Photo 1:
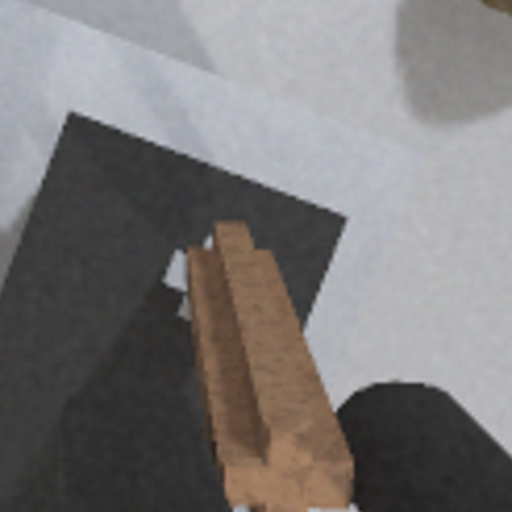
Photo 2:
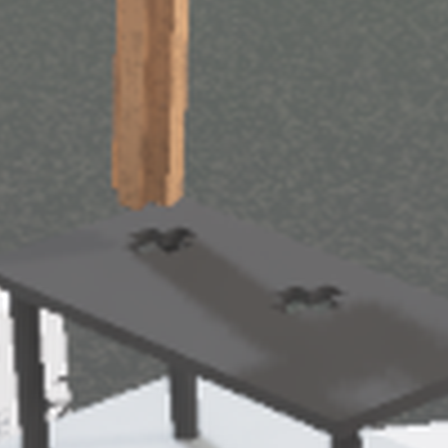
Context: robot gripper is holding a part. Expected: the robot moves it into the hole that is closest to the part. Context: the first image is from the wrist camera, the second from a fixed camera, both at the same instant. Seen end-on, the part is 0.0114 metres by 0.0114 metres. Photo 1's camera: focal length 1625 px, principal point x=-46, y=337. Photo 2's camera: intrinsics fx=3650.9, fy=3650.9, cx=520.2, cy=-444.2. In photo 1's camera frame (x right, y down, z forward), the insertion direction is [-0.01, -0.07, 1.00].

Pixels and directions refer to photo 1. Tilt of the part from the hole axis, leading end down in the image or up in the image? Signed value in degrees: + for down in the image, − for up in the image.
-11

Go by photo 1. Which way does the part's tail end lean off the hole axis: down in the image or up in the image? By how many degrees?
11 degrees down

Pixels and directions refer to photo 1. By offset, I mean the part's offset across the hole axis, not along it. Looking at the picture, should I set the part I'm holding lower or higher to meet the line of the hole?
lower

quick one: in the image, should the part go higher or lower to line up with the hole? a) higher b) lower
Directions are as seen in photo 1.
b

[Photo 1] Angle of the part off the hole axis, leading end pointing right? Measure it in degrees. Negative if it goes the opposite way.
+7

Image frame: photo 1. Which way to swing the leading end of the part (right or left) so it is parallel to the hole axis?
left

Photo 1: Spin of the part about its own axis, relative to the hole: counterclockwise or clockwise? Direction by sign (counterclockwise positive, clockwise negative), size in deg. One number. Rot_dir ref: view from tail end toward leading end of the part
+20

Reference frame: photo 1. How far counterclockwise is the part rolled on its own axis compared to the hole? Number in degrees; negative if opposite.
+20

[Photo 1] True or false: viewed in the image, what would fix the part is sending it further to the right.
False

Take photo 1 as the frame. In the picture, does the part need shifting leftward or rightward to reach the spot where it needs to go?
It needs shifting leftward.
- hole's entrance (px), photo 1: x=209, y=281
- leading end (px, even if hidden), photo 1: x=227, y=262
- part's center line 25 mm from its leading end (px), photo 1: x=238, y=305
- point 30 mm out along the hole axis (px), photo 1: x=249, y=291
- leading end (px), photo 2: x=146, y=195
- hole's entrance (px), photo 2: x=160, y=240
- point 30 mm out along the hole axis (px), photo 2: x=148, y=71
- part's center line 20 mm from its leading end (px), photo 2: x=149, y=92
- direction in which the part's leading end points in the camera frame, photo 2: [-0.06, 0.93, 0.36]
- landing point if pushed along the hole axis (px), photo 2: x=149, y=235
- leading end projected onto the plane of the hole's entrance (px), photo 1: x=218, y=261
